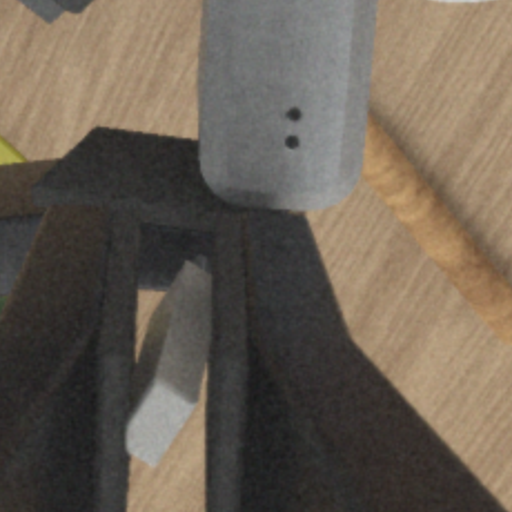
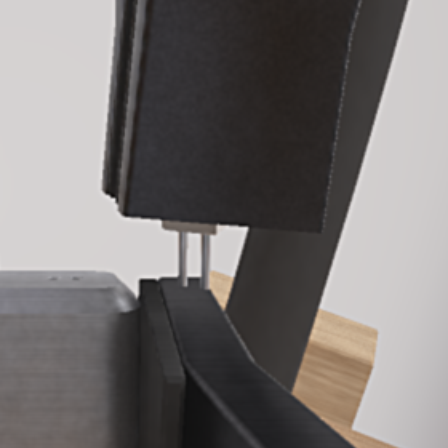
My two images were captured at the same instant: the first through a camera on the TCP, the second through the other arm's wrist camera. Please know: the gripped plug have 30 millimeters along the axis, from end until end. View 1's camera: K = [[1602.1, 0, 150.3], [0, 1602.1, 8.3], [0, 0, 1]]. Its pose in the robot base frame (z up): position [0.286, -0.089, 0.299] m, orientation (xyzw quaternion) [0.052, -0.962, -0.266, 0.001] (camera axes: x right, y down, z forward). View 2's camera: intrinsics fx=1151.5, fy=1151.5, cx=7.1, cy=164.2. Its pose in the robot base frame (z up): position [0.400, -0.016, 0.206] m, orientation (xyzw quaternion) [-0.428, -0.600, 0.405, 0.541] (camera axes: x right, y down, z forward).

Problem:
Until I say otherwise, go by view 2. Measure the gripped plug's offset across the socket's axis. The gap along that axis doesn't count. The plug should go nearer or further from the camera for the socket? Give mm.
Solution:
Further, 6.4 mm.
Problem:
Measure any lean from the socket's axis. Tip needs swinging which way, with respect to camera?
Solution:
Toward the camera.
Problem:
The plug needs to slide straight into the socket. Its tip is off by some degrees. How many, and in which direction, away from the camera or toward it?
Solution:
6 degrees, away from the camera.
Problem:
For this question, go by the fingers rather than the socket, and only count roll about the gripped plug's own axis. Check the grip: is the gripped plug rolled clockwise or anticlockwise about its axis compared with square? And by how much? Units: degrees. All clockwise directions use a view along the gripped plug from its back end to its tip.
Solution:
clockwise, 29 degrees
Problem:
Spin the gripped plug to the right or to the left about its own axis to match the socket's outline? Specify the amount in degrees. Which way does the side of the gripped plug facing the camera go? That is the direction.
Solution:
right, 28 degrees
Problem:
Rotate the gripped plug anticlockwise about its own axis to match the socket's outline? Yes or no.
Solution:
yes
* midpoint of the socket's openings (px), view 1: (293, 128)
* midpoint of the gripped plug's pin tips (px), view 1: (193, 271)
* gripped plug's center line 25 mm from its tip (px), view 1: (162, 393)
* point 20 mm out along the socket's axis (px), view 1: (311, 209)
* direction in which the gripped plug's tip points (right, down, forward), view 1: [0.12, -0.20, 0.97]
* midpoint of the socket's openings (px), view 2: (64, 277)
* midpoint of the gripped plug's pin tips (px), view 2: (193, 286)
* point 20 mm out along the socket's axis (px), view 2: (65, 104)
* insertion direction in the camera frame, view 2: [0.00, 1.00, 0.10]
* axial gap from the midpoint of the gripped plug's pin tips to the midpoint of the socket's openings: 0.6 mm
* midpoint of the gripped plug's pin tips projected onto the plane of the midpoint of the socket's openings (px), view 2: (193, 292)
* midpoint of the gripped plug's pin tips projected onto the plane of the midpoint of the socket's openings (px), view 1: (193, 268)
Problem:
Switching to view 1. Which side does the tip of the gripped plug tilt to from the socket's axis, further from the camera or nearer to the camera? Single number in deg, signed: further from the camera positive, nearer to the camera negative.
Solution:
+2
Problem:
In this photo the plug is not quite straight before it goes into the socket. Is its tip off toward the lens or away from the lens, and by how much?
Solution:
Away from the lens, 2°
